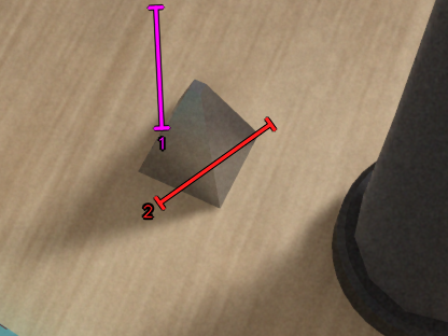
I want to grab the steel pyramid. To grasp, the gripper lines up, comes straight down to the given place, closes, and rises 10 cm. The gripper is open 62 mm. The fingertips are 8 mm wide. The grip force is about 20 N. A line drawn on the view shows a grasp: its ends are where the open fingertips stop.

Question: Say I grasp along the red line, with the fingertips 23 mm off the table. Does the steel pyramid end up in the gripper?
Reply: No
